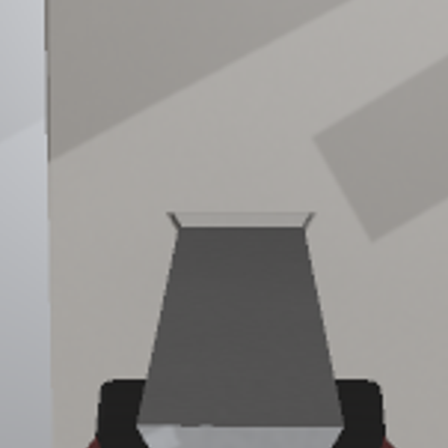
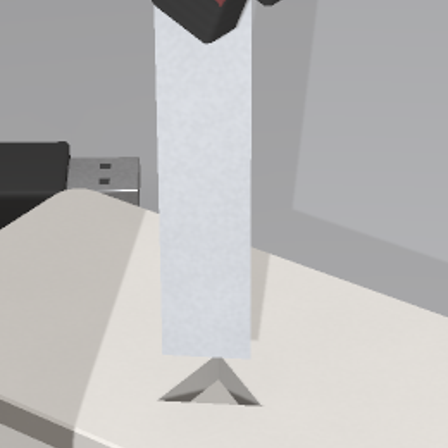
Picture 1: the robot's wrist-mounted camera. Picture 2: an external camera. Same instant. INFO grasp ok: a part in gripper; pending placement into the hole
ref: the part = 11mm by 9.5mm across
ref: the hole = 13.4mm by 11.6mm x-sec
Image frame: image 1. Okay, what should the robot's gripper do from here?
It's lined up and straight, so guide it straight in.
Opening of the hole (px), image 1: x=241, y=255
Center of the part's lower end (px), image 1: x=241, y=262
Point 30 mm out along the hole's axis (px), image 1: x=241, y=323
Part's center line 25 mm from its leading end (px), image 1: x=241, y=321
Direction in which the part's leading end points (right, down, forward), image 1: [0.00, -0.17, 0.98]
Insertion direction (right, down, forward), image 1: [0.00, -0.17, 0.98]
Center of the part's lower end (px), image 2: x=208, y=343
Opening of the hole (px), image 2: x=212, y=385
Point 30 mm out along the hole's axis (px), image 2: x=210, y=178
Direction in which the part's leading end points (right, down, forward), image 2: [0.03, 0.82, 0.57]
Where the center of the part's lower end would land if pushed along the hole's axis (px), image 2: x=209, y=384
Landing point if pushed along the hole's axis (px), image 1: x=241, y=250
